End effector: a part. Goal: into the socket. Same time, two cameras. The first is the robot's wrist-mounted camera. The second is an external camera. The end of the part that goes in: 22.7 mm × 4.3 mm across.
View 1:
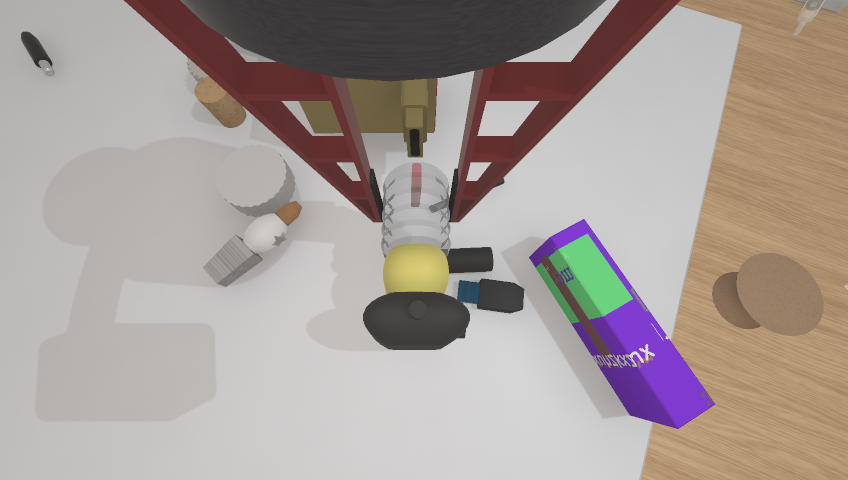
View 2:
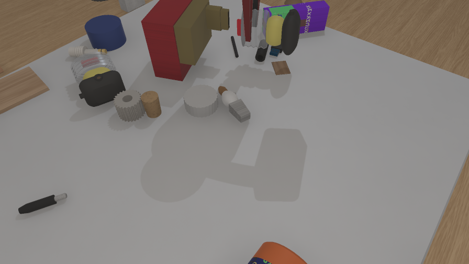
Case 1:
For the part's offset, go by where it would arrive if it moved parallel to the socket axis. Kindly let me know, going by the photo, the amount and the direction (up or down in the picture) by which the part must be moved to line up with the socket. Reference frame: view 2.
Up, 7.8 mm
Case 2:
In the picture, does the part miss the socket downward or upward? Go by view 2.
It misses downward in the picture.
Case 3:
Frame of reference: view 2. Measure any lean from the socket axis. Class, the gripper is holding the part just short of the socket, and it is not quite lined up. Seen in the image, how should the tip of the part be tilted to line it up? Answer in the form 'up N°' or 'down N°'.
up 2°
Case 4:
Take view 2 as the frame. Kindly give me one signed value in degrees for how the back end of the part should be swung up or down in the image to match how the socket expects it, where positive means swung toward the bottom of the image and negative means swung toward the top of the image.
+2°
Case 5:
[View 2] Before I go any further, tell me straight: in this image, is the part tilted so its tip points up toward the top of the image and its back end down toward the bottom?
No
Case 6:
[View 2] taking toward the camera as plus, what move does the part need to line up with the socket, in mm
+5.2 mm
